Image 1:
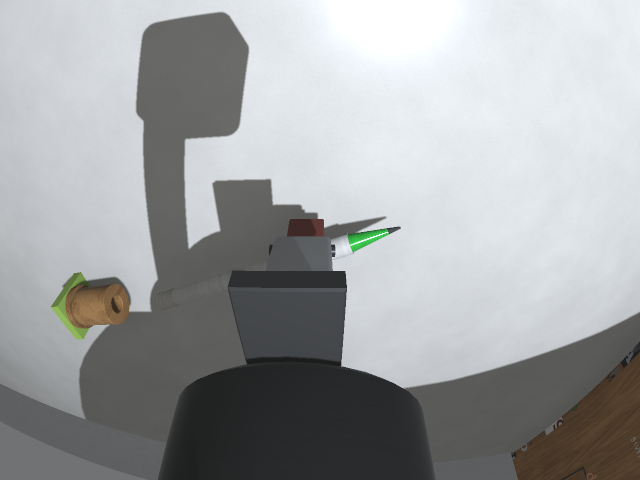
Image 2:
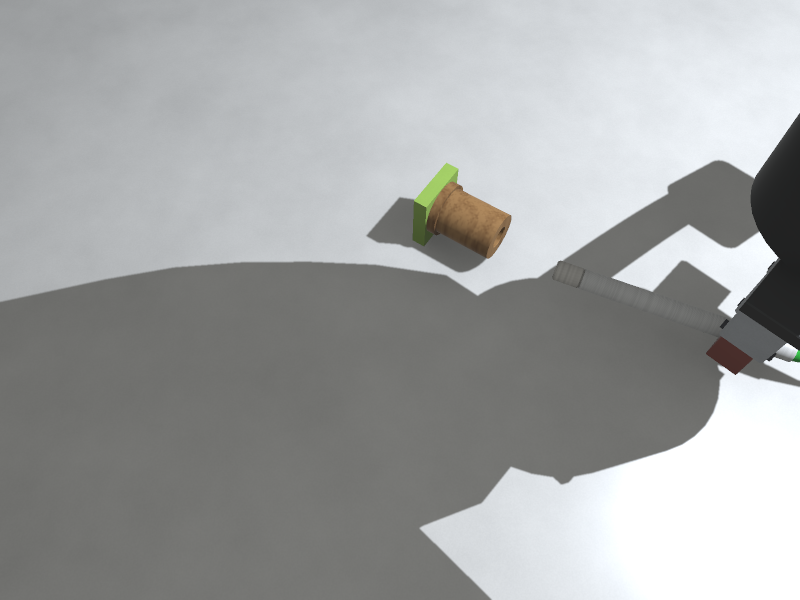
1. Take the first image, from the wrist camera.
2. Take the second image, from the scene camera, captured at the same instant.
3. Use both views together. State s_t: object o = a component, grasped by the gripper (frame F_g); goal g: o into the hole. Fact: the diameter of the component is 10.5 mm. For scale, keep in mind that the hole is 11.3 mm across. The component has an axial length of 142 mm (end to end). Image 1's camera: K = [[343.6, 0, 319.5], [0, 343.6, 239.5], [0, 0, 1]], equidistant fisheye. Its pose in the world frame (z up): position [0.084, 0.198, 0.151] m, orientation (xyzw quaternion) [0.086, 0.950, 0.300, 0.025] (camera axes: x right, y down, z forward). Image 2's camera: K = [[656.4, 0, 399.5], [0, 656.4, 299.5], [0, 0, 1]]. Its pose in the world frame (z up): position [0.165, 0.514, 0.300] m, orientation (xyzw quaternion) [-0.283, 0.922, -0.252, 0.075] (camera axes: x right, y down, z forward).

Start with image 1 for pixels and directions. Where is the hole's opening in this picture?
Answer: (117, 304)
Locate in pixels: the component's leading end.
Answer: (159, 301)
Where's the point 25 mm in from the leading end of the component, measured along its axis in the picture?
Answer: (191, 292)
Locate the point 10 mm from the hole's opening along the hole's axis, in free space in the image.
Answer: (128, 303)
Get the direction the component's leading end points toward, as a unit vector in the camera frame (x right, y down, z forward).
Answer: [-0.93, 0.30, 0.20]
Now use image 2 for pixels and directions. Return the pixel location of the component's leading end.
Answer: (554, 269)
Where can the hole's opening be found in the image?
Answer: (499, 237)
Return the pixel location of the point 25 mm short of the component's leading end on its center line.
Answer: (602, 286)
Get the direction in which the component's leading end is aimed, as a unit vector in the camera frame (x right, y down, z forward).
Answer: [-0.92, -0.34, 0.19]
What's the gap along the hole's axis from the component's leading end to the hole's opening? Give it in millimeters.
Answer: 33.6 mm
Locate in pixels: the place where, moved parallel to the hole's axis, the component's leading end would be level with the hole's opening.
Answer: (497, 239)
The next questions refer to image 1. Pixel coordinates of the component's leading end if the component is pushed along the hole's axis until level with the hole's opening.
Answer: (118, 305)
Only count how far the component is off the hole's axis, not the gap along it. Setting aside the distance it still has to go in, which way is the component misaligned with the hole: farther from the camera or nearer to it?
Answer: Farther
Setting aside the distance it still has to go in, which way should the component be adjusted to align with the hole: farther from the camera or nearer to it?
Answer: Nearer
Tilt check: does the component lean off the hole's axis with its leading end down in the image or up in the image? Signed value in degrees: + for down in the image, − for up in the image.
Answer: 8
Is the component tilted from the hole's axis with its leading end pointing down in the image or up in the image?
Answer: down
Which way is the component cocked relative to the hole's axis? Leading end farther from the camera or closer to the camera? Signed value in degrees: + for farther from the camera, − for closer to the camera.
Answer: 7
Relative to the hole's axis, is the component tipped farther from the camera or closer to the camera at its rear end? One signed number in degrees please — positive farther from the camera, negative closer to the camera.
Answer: -7
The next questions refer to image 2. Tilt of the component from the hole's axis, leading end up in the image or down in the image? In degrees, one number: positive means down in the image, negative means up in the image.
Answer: 9
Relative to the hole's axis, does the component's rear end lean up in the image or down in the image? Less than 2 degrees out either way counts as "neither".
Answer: up
